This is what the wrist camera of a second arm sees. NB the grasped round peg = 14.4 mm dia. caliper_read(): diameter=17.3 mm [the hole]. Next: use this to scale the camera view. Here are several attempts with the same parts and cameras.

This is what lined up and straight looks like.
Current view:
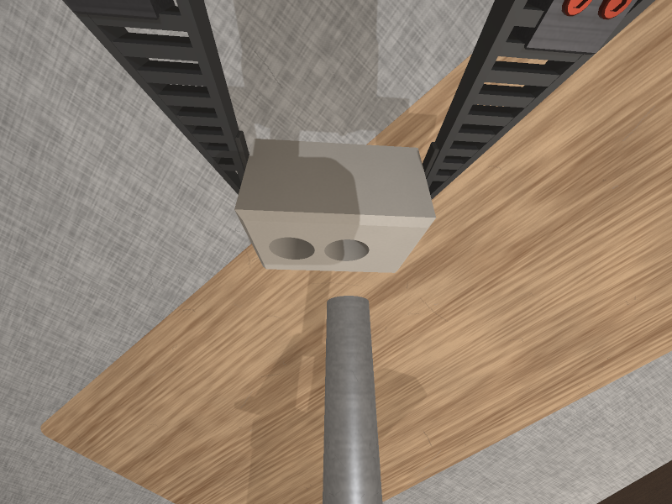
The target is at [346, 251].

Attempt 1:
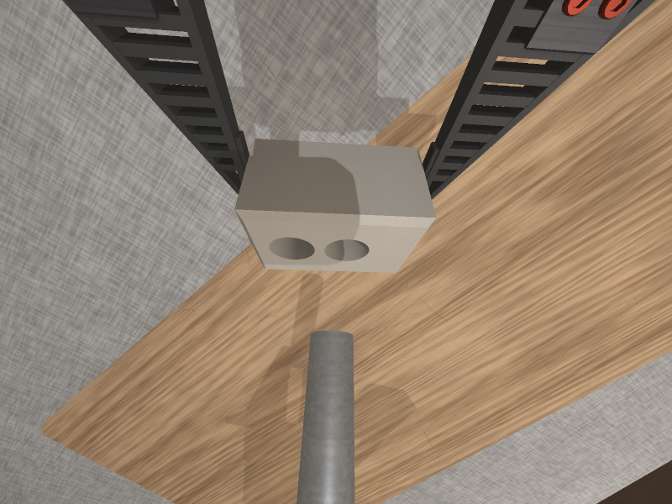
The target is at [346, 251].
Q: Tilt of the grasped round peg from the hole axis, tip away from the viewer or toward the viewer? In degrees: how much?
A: 3 degrees away

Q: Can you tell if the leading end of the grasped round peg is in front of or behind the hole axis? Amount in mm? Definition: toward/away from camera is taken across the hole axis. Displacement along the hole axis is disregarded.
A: 4 mm behind

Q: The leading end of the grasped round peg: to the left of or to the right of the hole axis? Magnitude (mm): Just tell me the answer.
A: 5 mm left

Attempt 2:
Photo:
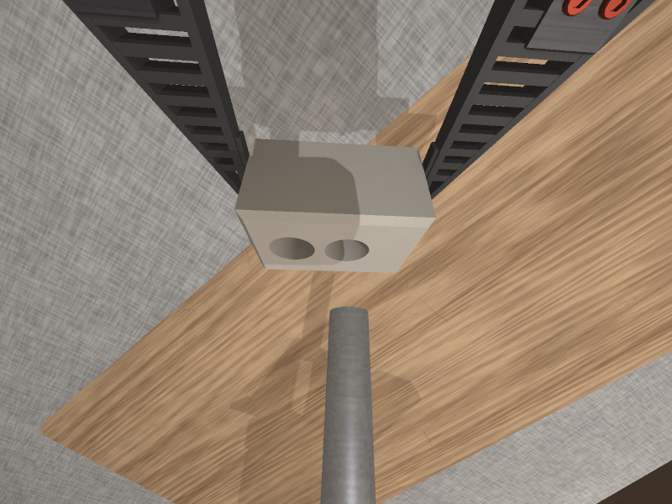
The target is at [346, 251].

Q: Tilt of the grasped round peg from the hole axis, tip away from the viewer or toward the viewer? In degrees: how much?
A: 2 degrees away

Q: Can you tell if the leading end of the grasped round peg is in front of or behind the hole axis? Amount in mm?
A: 9 mm behind

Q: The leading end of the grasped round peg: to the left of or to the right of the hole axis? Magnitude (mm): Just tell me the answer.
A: 0 mm

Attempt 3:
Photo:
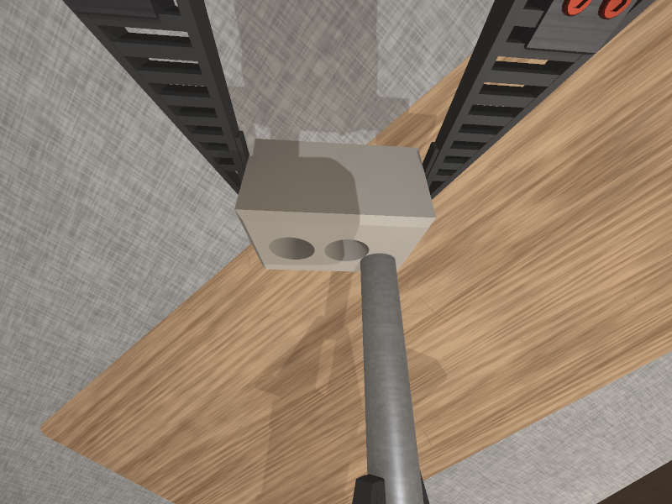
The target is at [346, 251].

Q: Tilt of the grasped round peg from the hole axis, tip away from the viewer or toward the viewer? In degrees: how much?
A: 0 degrees

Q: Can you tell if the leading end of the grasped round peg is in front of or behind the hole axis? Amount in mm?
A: 10 mm behind

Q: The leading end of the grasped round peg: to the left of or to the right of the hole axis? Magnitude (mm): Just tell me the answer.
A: 12 mm right

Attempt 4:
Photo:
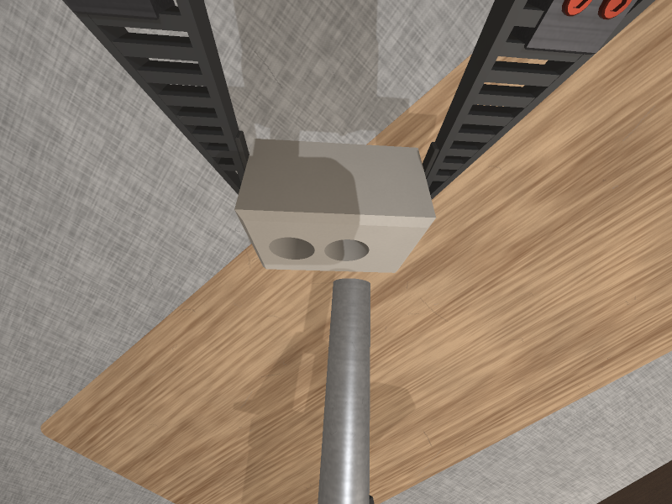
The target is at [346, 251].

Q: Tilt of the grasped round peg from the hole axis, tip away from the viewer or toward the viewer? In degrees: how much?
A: 6 degrees toward

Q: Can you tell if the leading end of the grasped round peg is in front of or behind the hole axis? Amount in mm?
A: 6 mm behind

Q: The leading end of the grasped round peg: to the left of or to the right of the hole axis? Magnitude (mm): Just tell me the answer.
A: 2 mm right

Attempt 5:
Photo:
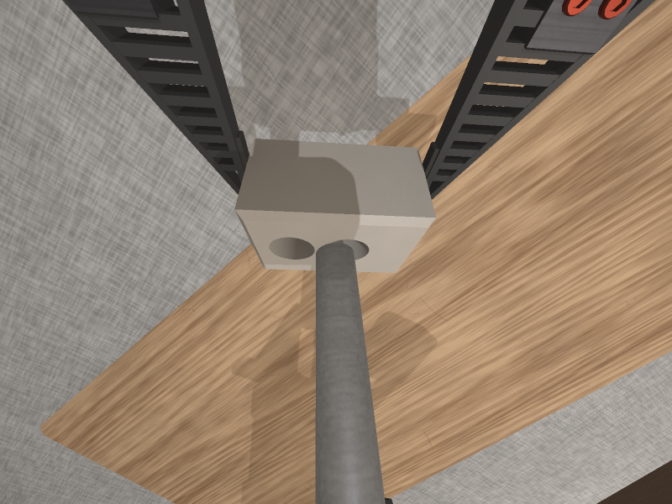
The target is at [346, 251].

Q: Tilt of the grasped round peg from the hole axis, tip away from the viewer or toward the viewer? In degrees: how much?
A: 8 degrees away

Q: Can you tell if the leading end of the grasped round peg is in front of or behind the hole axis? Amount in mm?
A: 2 mm in front

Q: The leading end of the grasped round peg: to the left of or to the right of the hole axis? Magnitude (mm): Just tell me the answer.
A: 4 mm left

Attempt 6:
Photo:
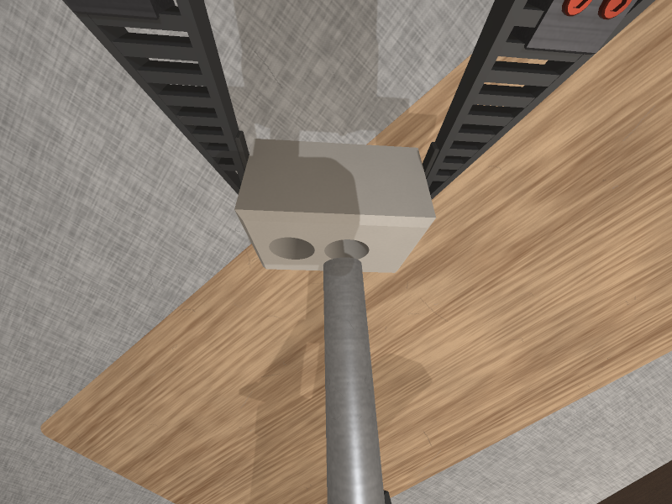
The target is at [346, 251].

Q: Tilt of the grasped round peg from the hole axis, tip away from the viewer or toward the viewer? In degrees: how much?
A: 3 degrees toward

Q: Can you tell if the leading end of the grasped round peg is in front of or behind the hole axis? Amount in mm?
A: 0 mm

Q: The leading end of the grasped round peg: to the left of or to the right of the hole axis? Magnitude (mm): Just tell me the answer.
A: 2 mm left

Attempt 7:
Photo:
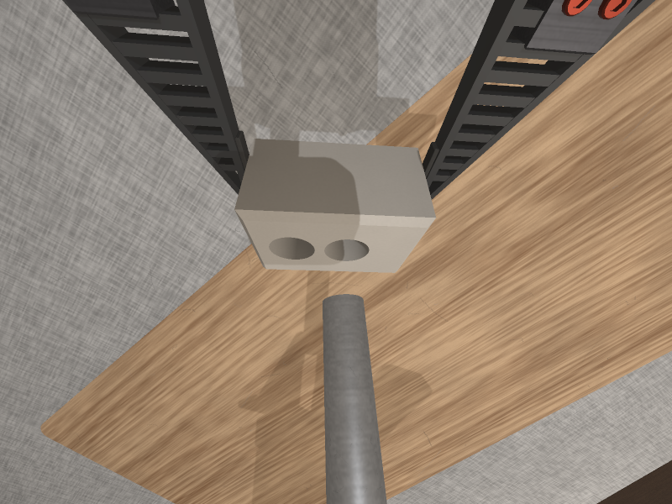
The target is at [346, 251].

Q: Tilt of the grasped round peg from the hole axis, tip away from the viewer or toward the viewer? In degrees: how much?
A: 2 degrees away

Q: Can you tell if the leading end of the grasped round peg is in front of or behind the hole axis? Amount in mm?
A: 1 mm behind

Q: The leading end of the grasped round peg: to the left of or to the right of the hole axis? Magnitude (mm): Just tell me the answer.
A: 2 mm left
